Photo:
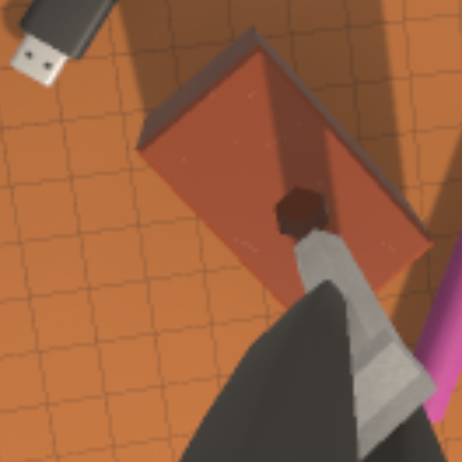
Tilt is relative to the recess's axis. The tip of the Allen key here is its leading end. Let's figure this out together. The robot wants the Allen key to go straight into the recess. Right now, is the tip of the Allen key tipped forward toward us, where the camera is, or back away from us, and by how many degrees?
Back away from us, 2 degrees.
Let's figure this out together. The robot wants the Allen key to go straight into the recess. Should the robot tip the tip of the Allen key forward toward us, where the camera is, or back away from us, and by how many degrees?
Forward toward us, 2 degrees.
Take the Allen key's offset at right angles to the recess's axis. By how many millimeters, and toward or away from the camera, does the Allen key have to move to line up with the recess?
7 mm toward the camera.
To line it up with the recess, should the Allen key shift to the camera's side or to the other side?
the camera's side
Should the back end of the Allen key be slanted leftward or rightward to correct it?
It should be slanted leftward.
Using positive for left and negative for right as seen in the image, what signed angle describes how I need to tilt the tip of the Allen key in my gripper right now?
-2°
